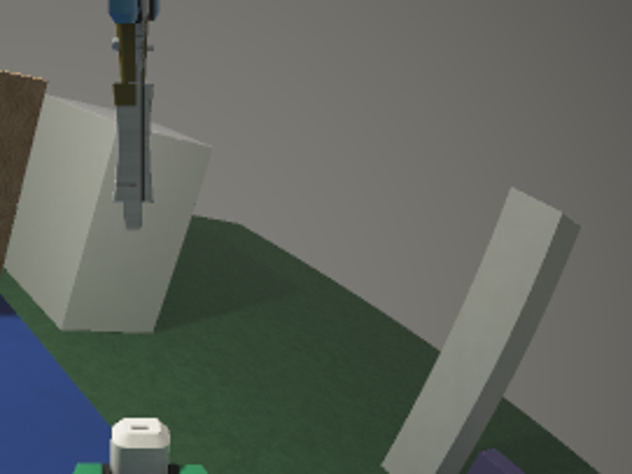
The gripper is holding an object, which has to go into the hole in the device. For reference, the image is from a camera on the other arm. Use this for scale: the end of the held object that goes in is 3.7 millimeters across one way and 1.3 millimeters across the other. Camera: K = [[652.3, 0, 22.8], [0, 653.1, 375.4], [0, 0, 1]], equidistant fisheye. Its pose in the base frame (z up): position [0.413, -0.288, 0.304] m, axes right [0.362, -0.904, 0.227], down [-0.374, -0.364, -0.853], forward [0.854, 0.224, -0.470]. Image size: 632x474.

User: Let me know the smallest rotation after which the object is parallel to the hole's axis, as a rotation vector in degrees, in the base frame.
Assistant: [3, -10, 3]
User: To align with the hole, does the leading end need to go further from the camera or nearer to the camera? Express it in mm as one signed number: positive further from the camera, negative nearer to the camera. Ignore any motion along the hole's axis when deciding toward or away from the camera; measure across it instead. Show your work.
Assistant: Leading end at (132, 229), hole at (139, 427)
Gap along the axis ≈ 44.9 mm
Pushed straight in, it lands at (125, 429)
Its miss has a component of 2.5 px nearer to the camera
Scale that way ≈ 2.15 px/mm
Offset = 2.5 / 2.15 = 1.2 mm
=> +1.2
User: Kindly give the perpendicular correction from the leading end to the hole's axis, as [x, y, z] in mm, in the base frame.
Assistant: [1.7, -2.7, 0.8]
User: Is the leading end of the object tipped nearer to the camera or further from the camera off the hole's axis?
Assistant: Nearer
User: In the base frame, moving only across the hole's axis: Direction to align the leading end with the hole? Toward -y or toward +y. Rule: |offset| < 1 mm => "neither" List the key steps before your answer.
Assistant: Move to the right ≈ 3.1 mm, along [0.19, -0.95, 0.26]
Move further from the camera ≈ 1.1 mm, along [0.98, 0.19, -0.03]
y: 3.1 × -0.95 + 1.1 × 0.19 = -2.7 mm
=> -y
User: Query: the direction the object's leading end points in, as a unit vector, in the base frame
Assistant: [-0.17, -0.30, -0.94]
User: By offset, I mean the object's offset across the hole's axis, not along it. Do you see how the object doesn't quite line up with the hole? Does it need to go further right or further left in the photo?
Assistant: It needs to go further right.
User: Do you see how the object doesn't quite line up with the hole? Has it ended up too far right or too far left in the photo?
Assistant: It's ended up too far left.
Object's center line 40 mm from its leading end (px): (132, 34)
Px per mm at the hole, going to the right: 4.4
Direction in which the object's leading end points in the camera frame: [0.00, 0.97, 0.23]
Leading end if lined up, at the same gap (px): (148, 229)
